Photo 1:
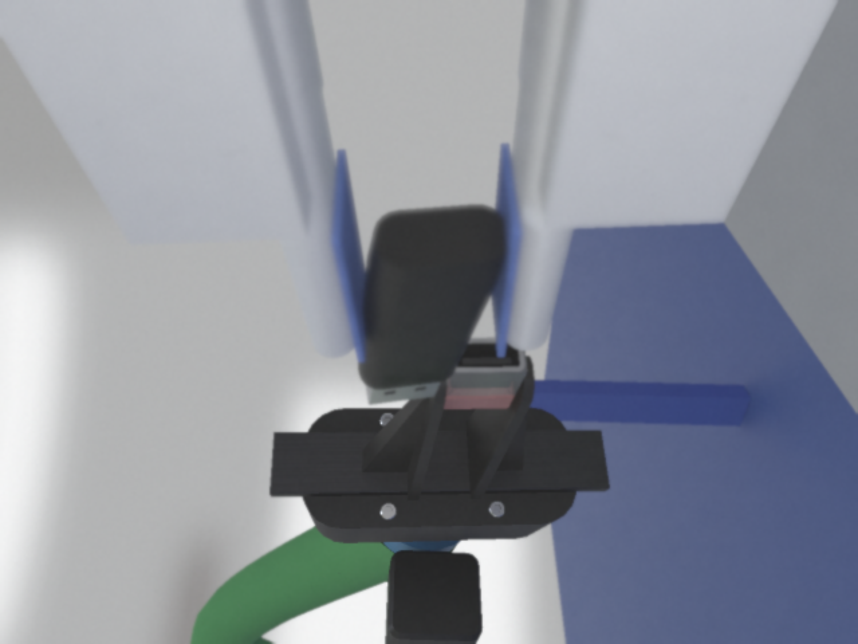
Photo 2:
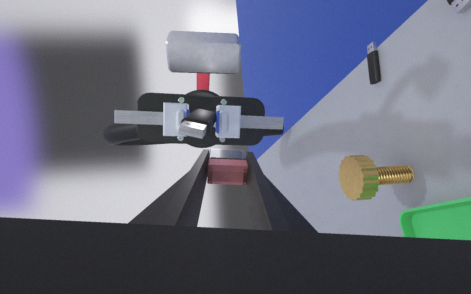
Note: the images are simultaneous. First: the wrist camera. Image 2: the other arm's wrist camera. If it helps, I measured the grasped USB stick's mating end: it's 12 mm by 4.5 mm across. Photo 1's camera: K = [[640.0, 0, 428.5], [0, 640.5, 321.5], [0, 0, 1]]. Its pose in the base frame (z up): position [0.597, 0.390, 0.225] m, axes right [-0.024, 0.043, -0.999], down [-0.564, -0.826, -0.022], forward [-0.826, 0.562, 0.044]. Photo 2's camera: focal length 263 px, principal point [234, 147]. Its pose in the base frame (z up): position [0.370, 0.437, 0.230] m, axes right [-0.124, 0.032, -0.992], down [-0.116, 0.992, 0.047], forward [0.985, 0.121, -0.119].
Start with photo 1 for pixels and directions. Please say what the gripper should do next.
Swing the grasped USB stick's rear end 5 deg left, pivoting on its tip. Twist it 9 deg clockwise, as seen from its rear end. Shift the grasped USB stick 15 mm right and 13 mm farther from the camera. Then push it straight in.
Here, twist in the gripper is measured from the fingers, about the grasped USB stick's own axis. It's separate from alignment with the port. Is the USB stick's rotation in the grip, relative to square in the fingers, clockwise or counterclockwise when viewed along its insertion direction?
Counterclockwise
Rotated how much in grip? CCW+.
+9°
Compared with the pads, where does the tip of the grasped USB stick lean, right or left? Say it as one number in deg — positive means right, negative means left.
-9
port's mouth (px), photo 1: [487, 355]
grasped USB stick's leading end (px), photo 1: [400, 389]
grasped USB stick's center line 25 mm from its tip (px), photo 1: [416, 331]
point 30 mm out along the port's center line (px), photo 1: [512, 280]
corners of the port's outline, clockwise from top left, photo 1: [454, 343], [517, 342], [520, 367], [455, 368]
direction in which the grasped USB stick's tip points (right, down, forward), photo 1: [-0.13, 0.42, 0.90]
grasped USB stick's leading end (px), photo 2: [190, 131]
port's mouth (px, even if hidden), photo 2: [226, 157]
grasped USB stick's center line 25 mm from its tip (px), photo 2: [199, 122]
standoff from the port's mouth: 8 mm
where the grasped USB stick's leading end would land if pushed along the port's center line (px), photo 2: [188, 135]
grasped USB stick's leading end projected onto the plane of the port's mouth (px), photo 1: [399, 402]
